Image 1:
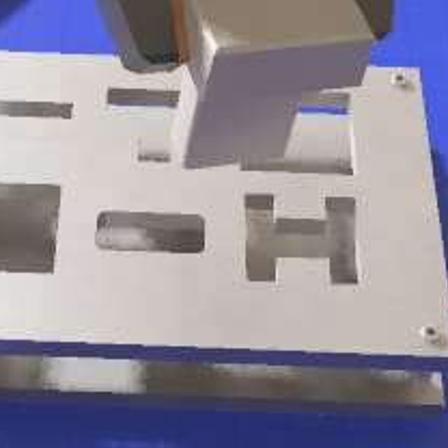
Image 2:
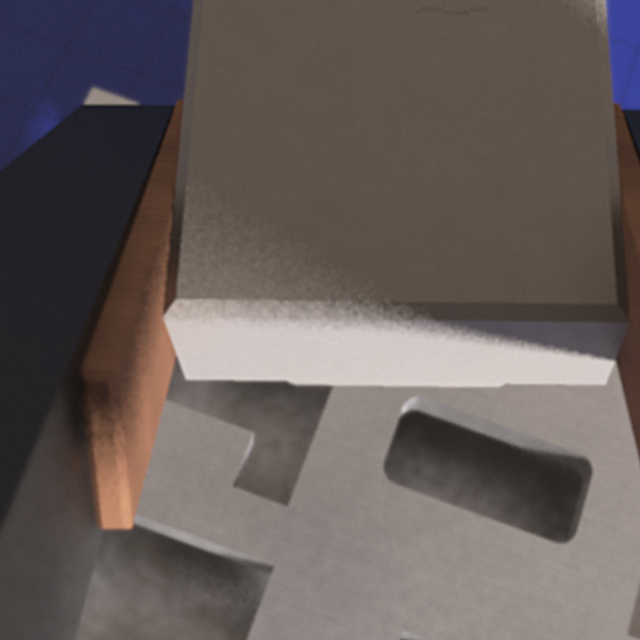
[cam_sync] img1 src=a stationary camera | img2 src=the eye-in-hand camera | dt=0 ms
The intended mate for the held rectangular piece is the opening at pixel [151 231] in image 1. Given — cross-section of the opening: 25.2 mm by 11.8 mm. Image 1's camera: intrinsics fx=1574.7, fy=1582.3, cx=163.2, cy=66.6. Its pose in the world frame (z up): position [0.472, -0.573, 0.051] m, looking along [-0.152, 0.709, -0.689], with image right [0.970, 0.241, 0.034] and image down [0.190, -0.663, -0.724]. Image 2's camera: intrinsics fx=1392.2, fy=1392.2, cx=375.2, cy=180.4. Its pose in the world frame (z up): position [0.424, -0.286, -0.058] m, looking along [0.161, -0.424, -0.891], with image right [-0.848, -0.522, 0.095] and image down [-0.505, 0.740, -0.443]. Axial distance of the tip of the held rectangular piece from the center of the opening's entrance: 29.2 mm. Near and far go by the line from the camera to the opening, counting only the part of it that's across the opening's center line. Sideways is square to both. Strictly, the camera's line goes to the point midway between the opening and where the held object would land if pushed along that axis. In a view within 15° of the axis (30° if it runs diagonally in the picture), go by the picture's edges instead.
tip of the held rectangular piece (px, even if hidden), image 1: (227, 149)
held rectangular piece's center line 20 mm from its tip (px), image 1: (243, 83)
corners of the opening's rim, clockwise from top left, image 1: (97, 210), (205, 214), (205, 254), (95, 249)
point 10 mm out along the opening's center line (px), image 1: (152, 203)
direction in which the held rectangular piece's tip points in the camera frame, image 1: [-0.14, 0.72, 0.68]
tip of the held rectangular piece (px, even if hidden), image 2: (395, 341)
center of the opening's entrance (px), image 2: (488, 468)
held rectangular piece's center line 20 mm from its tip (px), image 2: (396, 262)
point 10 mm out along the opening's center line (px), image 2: (502, 446)
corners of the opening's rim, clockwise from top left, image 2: (408, 391), (596, 459), (572, 548), (378, 477)
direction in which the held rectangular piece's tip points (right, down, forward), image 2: [0.01, 0.47, 0.88]
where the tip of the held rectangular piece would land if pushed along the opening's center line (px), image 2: (370, 420)
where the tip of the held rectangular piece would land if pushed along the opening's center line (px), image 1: (219, 236)
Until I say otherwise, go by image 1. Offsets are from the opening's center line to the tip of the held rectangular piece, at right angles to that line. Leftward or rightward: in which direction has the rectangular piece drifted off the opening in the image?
Rightward
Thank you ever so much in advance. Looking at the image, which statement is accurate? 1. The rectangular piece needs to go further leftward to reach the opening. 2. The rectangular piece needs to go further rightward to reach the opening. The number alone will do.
1
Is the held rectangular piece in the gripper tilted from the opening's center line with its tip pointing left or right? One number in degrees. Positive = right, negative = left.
-6
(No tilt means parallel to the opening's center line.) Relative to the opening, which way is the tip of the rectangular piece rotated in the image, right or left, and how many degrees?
Left, 6 degrees
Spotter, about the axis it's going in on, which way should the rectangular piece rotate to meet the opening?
Clockwise
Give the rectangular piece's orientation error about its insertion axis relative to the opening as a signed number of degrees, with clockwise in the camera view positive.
-18°
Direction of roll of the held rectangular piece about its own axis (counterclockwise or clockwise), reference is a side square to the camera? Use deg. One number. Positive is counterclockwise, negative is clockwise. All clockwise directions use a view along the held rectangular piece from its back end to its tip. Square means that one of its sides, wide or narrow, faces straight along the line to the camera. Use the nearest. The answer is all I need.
28
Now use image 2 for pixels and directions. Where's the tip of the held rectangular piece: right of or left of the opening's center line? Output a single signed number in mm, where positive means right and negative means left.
-15.8
